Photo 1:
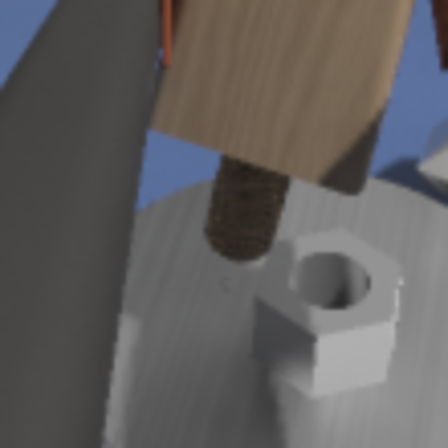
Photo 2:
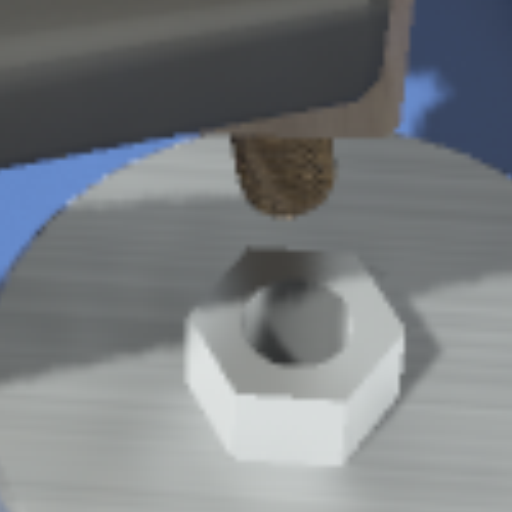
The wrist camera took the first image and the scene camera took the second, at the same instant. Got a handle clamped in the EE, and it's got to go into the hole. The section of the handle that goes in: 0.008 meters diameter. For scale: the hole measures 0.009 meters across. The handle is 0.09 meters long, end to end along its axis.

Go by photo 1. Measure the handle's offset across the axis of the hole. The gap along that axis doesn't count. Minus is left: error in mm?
-10 mm
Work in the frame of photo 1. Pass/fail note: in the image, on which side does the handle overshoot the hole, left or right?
Left
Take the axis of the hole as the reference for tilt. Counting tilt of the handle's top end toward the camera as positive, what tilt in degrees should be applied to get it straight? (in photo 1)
-8°
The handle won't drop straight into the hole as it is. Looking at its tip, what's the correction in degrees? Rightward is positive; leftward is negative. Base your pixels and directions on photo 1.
+8°
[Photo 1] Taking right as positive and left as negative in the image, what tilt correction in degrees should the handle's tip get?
8°
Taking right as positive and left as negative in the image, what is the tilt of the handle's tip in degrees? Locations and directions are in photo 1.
-8°
